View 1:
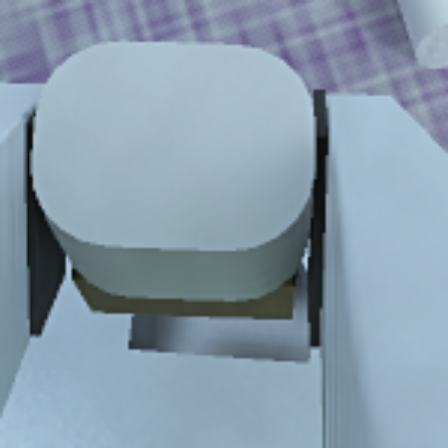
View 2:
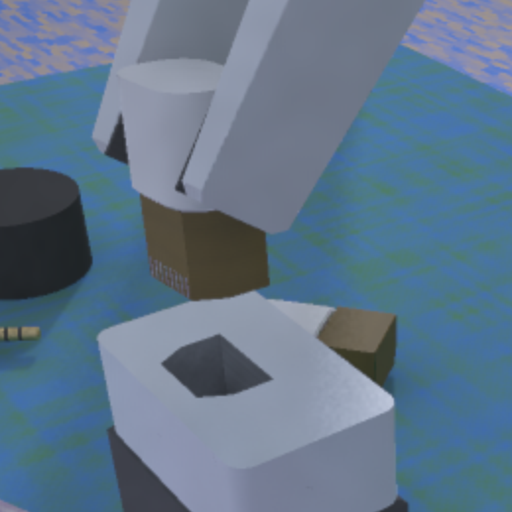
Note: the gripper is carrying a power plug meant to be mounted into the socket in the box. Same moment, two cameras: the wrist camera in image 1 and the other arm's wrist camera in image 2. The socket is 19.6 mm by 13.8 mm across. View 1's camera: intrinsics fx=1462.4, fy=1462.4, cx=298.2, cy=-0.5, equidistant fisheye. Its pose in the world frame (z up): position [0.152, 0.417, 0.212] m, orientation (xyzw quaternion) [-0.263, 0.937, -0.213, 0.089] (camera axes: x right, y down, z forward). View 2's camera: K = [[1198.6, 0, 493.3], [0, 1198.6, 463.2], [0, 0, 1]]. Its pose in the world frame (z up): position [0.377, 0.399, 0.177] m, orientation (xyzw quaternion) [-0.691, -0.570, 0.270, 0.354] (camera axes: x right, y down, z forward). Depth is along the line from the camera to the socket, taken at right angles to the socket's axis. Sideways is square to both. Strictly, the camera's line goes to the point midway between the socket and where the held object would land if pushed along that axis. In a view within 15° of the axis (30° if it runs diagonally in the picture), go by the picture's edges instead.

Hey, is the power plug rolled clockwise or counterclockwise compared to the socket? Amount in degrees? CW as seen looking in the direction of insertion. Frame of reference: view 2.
3 degrees counterclockwise
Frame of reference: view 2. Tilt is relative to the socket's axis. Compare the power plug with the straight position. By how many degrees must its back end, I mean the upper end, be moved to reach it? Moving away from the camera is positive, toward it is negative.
-5°
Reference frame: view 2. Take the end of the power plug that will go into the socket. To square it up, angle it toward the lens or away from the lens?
Away from the lens
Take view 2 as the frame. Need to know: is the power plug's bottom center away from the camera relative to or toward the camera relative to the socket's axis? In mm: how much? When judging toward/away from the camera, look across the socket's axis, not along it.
0.7 mm toward
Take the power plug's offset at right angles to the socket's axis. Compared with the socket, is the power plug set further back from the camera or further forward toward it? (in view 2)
Further forward
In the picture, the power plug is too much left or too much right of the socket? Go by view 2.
Too much right
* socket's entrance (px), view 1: (224, 295)
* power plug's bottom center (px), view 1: (195, 249)
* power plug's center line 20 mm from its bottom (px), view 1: (183, 194)
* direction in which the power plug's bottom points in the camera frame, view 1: [-0.02, 0.39, 0.92]
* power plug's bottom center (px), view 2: (205, 279)
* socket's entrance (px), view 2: (212, 367)
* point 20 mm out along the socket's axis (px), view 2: (199, 268)
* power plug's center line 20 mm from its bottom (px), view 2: (192, 164)
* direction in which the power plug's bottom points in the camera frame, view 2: [-0.02, 0.85, 0.53]
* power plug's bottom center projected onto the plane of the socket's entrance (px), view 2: (217, 369)
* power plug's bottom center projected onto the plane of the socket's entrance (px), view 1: (215, 298)
